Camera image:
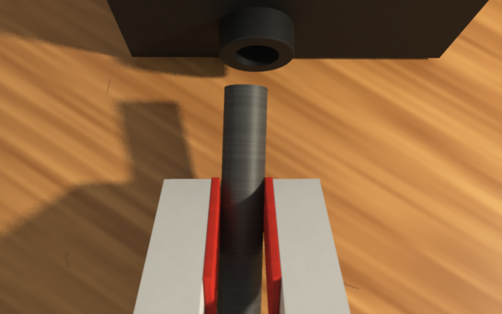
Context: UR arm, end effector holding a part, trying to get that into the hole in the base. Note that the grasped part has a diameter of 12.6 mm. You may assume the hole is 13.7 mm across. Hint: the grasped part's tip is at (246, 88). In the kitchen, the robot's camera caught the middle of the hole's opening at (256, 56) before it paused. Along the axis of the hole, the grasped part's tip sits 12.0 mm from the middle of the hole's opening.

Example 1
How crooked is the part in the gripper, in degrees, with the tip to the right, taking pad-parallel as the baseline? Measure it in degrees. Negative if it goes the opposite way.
2
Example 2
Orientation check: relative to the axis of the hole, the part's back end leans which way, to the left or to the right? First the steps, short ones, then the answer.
Tip at (246, 88)
50 mm back along its center line: (240, 261)
If it were straight, that would be at (247, 263)
The difference has a component of 7.5 px to the left
At about 3.63 px/mm, that's 7.5 / 3.63 = 2.1 mm
Its back end leans asin(2.1 / 50) = 2° that way, so its tip points to the right
So: left
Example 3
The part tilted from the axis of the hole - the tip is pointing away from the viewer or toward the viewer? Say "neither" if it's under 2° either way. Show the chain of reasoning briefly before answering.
If it were straight, the part would be seen about 67° from end-on
It's seen about 80° from end-on
Its back end leans 80 - 67 = 13° away from the viewer, so its tip points toward the viewer
So: toward
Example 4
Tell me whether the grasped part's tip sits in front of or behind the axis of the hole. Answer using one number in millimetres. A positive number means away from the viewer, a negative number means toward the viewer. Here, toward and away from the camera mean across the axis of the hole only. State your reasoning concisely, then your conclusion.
Tip at (246, 88), hole at (256, 56)
Gap along the axis ≈ 12.0 mm
Pushed straight in, it lands at (245, 50)
Its miss has a component of 5.3 px toward the viewer
Scale that way ≈ 1.55 px/mm
Offset = 5.3 / 1.55 = 3.4 mm
So: -3.4
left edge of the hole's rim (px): (234, 56)
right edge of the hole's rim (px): (279, 55)
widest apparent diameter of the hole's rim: 45 px
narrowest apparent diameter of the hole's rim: 21 px
